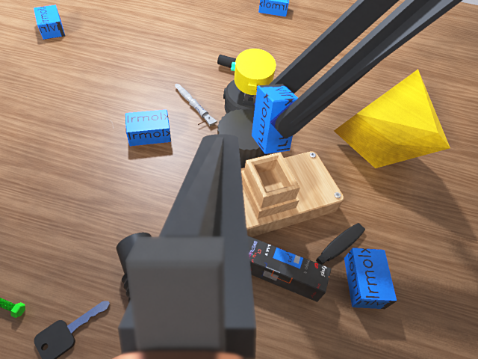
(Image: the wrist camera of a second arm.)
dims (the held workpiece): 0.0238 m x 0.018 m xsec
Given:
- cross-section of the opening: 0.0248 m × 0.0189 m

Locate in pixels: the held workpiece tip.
(270, 143)
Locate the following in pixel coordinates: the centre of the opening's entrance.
(272, 173)
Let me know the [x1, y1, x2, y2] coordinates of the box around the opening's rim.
[254, 157, 291, 190]
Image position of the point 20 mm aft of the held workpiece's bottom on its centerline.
(274, 117)
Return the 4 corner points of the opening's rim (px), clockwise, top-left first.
(254, 163), (277, 157), (291, 183), (267, 190)
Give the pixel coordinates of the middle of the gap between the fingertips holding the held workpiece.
(268, 120)
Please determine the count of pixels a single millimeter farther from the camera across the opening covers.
1.1
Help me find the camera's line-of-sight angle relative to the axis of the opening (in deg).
38
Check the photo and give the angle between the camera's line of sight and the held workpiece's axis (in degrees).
59
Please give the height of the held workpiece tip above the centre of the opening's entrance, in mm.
23.0
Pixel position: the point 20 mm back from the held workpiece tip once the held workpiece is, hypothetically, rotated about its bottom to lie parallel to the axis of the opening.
(275, 122)
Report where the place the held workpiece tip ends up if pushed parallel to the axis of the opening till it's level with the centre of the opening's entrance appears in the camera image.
(265, 164)
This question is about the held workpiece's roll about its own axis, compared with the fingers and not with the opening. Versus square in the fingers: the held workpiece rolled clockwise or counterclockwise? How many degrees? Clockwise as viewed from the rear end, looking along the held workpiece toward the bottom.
0°
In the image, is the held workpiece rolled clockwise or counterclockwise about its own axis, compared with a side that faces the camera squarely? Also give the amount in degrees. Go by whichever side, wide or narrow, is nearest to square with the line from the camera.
29° counterclockwise
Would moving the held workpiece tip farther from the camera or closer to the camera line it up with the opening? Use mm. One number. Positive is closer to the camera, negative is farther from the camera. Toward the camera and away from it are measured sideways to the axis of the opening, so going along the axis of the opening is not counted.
6.2
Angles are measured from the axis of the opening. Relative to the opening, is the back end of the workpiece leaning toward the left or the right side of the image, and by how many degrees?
Toward the left side, 4 degrees
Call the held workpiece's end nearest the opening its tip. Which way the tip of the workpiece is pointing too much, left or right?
It points too much to the right.
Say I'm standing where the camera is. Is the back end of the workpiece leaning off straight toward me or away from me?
Away
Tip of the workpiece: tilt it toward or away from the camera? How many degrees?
Away, 16°
